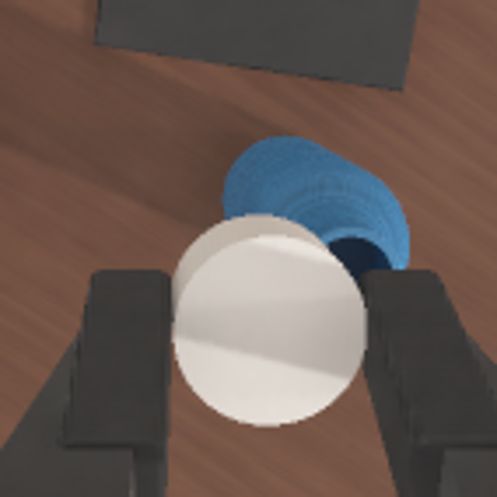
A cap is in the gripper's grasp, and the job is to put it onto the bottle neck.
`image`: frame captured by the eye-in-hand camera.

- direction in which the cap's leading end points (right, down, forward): [-0.04, -0.21, 0.98]
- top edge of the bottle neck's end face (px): (351, 227)
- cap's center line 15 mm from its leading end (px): (270, 331)
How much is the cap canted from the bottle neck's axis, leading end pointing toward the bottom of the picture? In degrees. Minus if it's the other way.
-1.5
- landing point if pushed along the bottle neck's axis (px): (251, 284)
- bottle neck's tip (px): (350, 280)
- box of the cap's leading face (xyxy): [170, 214, 342, 384]
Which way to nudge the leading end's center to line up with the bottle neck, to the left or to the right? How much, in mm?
right, 12.0 mm
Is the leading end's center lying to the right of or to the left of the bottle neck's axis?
left
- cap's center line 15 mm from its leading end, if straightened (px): (265, 328)
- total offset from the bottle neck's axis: 12.0 mm
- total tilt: 2.4°
